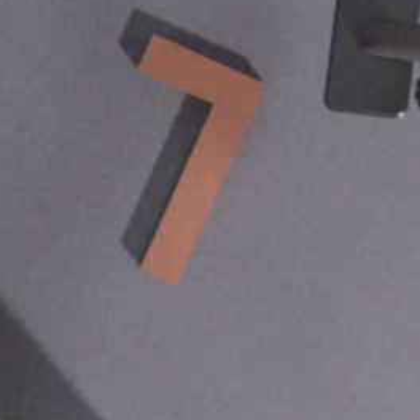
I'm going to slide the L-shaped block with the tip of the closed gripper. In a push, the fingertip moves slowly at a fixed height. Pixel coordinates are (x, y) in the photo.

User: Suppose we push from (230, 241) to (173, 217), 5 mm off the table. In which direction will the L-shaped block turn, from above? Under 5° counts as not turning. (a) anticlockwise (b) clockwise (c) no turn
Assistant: b
